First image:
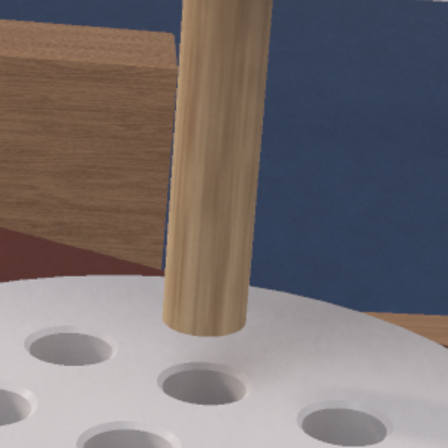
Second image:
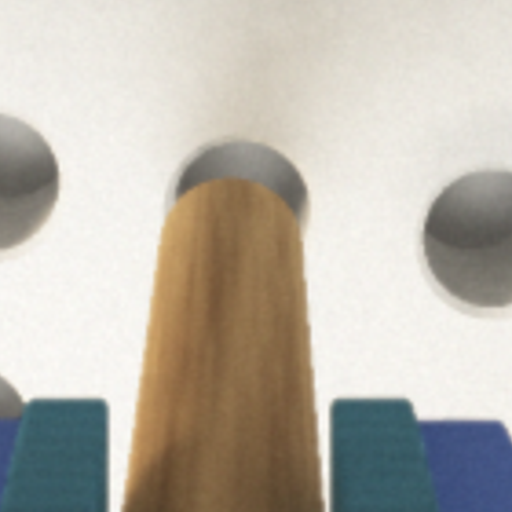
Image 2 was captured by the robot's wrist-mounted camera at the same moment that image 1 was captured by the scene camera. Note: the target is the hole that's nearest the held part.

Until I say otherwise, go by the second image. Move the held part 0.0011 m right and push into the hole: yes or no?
Yes. It's already straight, so go ahead.
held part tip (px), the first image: (204, 319)
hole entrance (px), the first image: (205, 383)
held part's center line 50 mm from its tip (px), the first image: (227, 5)
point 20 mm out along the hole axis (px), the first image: (215, 265)
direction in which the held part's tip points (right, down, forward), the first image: [-0.11, 0.94, 0.31]
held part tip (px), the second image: (230, 250)
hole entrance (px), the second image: (241, 213)
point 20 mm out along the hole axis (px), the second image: (244, 286)
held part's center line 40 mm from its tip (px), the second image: (225, 442)
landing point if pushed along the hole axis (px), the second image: (230, 212)
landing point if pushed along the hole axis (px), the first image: (198, 381)
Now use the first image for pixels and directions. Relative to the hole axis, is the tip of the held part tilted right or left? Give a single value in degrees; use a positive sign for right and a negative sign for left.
+1
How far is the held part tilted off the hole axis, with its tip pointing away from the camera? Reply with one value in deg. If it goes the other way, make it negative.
0
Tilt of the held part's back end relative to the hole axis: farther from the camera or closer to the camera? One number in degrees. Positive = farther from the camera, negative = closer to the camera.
0
